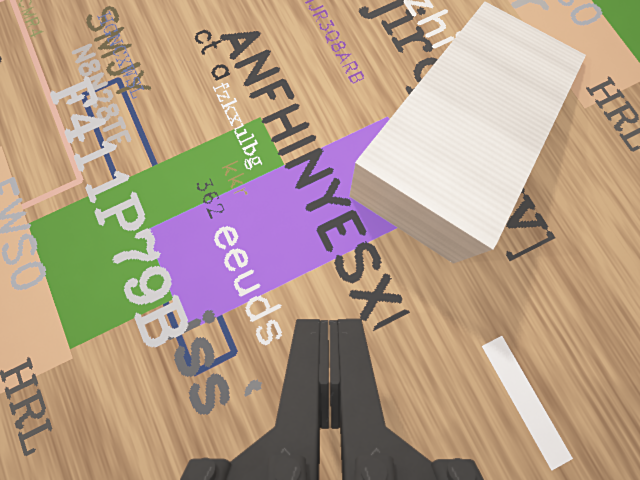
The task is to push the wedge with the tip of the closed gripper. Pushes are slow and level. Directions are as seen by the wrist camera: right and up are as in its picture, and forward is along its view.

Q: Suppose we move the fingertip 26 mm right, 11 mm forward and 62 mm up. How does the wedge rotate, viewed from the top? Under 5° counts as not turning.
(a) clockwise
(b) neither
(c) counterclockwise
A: a

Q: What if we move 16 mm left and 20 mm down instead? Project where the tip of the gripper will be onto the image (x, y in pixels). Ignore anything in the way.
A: (274, 407)
